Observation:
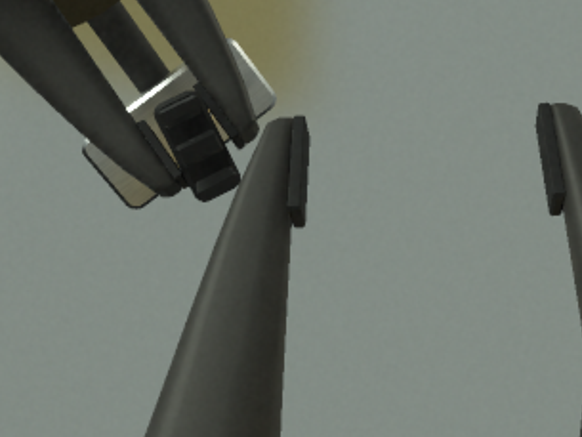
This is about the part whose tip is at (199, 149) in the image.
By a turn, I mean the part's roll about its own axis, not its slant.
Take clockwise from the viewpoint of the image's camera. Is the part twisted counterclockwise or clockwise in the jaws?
clockwise
